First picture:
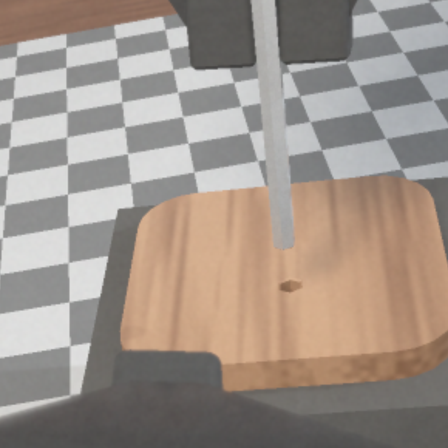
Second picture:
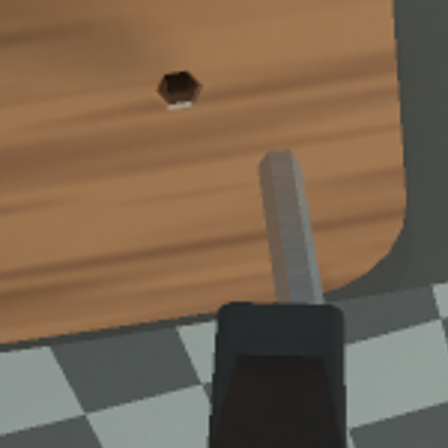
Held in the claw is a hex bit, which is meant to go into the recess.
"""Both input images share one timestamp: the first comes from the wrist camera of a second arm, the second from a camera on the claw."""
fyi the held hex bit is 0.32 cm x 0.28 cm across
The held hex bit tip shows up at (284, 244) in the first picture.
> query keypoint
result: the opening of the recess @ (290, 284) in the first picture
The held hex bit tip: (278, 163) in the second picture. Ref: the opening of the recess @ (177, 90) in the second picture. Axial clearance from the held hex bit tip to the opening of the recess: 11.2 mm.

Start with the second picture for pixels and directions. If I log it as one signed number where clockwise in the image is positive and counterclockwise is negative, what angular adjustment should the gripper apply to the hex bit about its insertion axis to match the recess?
-7.1°
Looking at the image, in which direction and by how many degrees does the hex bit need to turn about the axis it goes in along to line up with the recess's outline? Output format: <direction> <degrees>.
counterclockwise 7.1
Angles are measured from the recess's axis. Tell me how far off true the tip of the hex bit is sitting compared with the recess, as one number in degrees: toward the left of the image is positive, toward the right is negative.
-1.6°
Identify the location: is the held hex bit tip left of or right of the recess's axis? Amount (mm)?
6.8 mm right
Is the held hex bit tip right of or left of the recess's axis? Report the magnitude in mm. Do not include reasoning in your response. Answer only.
6.8 mm right
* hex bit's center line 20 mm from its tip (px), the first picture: (272, 104)
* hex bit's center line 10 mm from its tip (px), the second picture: (292, 252)
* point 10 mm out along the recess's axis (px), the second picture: (186, 166)
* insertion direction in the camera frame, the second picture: [-0.13, -0.56, 0.82]
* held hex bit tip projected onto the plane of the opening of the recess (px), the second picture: (261, 78)
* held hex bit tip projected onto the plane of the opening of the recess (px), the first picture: (290, 311)
